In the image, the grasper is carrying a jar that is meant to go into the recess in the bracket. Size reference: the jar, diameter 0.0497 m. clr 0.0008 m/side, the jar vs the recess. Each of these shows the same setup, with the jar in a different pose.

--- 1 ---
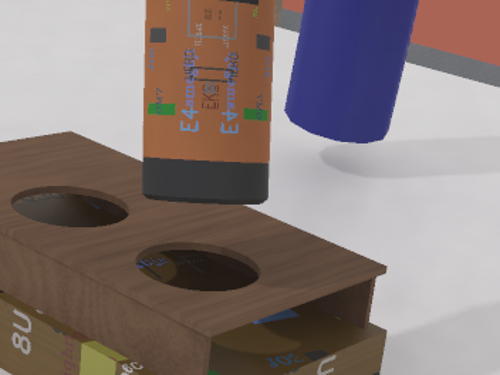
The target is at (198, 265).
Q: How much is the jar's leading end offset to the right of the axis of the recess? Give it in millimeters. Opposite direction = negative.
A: -0.1

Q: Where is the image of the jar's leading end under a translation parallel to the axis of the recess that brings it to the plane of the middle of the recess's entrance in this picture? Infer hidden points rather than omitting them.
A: (197, 272)

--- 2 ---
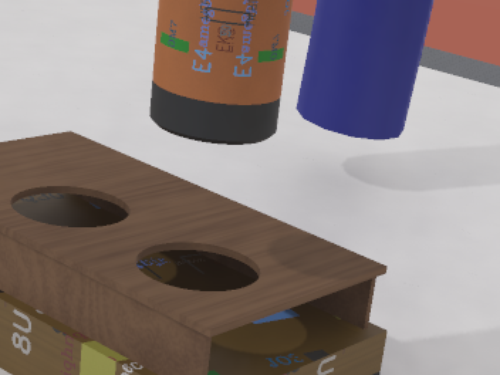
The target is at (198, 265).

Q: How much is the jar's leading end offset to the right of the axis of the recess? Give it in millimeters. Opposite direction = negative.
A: 0.0

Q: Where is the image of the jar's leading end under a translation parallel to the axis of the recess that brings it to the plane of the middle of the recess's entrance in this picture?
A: (198, 265)

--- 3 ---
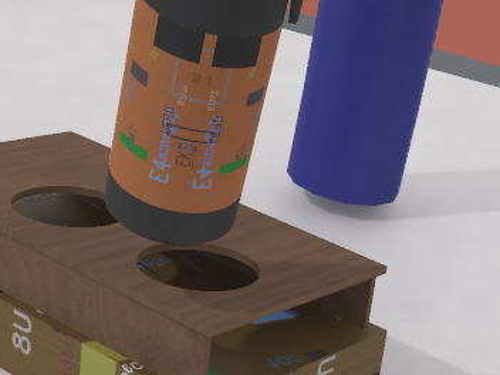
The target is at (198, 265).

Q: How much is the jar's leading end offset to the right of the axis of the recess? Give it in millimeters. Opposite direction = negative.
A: -13.3

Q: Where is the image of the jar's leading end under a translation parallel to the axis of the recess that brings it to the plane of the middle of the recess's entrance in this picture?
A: (162, 291)

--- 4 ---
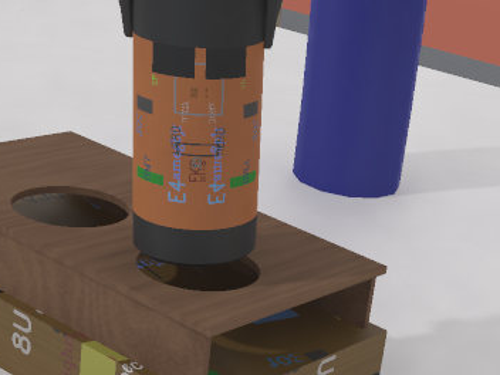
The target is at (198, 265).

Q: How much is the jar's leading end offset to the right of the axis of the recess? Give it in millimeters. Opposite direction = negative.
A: -2.5

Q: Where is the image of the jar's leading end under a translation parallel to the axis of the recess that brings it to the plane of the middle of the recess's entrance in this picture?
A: (192, 265)

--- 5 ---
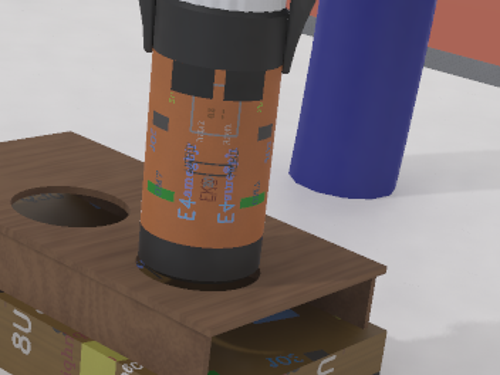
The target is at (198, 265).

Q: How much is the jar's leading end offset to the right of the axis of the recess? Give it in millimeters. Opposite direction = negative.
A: -0.1

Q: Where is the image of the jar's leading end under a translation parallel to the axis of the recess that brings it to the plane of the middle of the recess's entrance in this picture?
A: (198, 266)

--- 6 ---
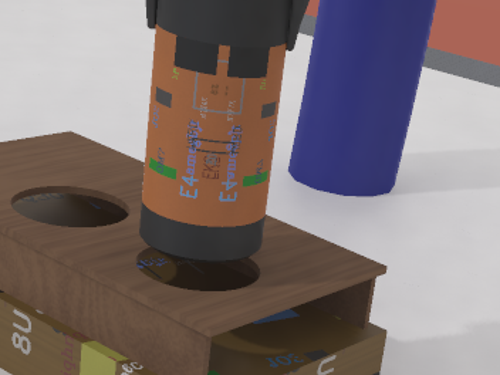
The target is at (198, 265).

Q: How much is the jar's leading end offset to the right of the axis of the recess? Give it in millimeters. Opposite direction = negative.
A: -0.3

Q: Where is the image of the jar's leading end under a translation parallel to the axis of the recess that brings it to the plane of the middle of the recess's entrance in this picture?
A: (197, 266)

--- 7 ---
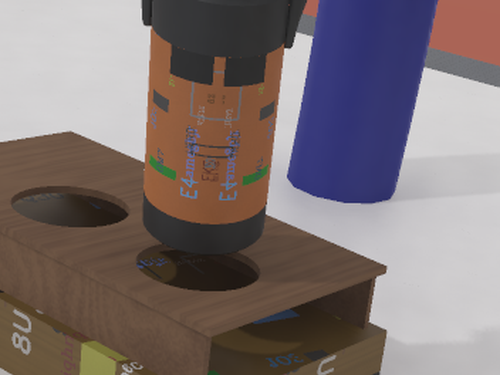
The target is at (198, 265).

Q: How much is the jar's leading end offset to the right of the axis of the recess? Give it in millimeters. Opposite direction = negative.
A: 0.2

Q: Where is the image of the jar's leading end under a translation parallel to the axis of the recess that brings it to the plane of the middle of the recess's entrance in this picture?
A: (199, 259)

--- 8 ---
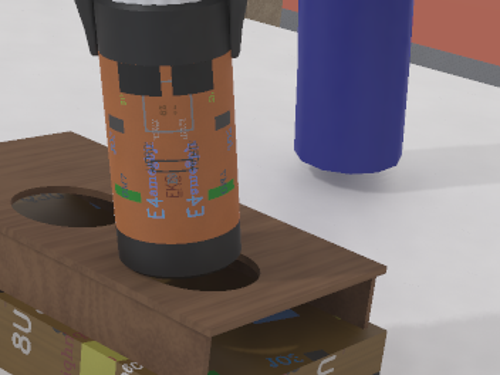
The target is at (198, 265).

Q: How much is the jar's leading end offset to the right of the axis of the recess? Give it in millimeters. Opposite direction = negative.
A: -7.6

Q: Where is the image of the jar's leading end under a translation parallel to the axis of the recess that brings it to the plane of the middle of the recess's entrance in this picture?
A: (180, 263)
